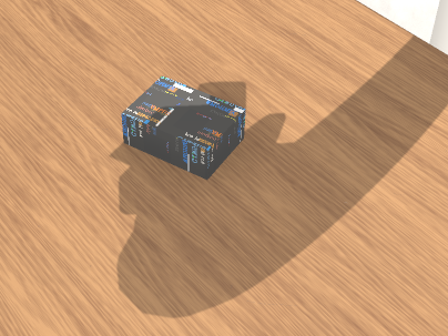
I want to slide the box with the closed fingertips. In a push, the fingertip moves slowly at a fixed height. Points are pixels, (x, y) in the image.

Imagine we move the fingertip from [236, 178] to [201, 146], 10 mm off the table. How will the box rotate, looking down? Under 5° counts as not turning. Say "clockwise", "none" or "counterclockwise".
none
